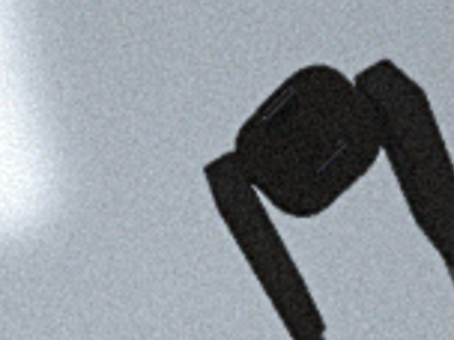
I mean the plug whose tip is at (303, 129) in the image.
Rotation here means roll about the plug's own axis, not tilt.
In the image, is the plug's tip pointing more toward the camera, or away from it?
Toward

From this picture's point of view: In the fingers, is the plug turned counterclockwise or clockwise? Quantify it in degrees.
Counterclockwise, 15°
